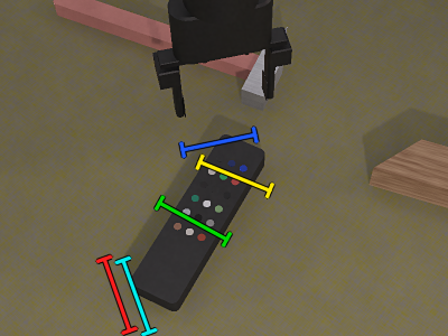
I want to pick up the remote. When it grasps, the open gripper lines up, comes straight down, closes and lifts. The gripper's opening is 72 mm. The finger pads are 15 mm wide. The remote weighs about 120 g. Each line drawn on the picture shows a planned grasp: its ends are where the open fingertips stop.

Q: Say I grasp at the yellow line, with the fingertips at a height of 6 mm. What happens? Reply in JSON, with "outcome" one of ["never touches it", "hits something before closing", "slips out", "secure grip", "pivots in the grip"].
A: {"outcome": "secure grip"}
